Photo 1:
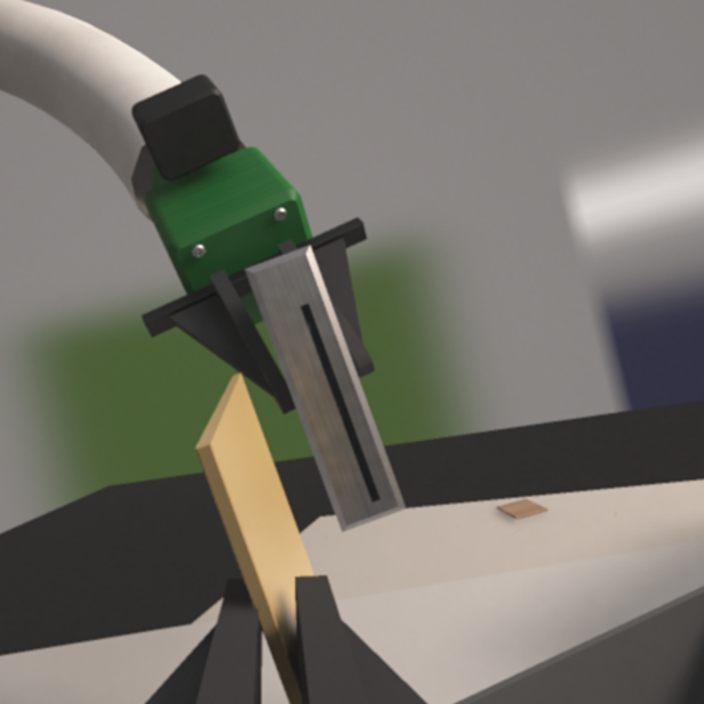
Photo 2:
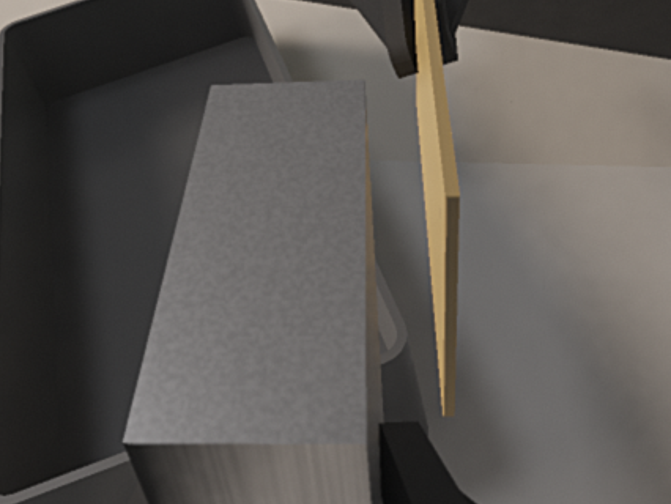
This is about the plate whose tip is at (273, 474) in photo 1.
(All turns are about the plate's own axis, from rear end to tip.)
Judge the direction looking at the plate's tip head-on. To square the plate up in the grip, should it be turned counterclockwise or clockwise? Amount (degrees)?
counterclockwise, 18°
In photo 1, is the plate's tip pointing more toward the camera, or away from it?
away
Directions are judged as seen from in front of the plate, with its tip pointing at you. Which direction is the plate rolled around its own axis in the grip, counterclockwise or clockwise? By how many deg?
clockwise, 18°
